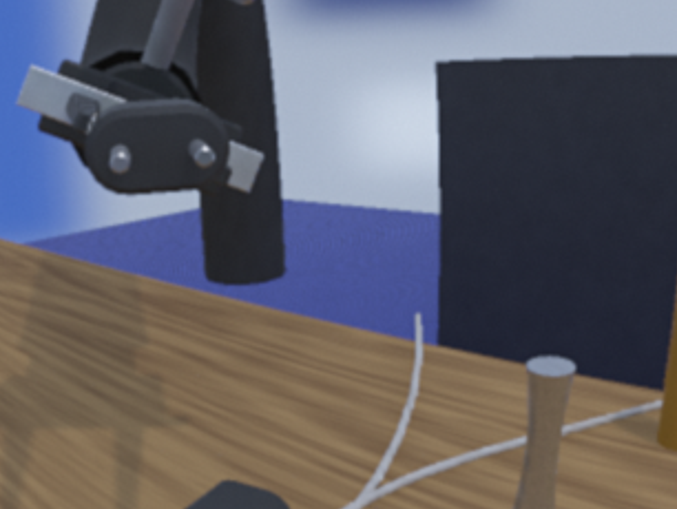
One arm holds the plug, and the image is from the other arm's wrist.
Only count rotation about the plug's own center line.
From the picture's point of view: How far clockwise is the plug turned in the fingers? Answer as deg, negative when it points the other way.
-25
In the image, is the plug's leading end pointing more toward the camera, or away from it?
Toward
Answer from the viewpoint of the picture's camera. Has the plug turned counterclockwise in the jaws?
Yes
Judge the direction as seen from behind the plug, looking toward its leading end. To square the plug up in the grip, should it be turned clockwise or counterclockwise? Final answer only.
Counterclockwise
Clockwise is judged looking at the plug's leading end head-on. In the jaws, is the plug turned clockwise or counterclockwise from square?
Counterclockwise
